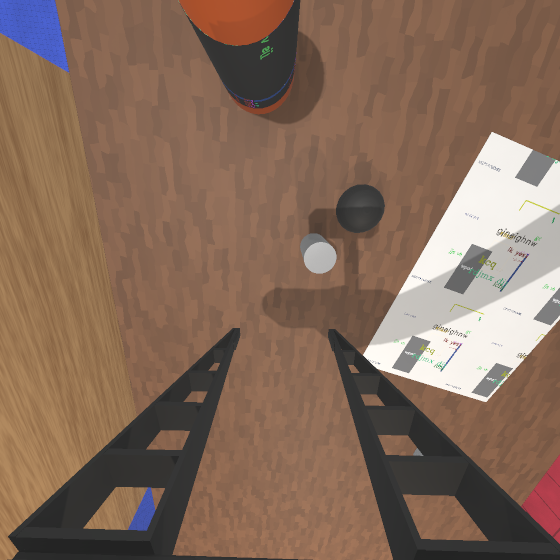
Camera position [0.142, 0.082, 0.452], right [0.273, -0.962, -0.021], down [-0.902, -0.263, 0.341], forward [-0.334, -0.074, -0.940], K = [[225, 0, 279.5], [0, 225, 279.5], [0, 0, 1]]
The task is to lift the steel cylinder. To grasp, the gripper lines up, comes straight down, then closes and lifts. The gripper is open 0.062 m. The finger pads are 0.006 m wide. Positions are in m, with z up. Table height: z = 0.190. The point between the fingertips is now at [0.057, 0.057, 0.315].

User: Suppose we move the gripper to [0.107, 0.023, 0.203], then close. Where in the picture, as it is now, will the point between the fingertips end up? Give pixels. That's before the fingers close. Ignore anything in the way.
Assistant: [326, 246]

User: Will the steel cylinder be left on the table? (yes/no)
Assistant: no

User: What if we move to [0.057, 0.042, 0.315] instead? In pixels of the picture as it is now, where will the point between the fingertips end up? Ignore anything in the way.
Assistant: [305, 337]

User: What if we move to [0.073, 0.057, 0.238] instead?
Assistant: [288, 275]
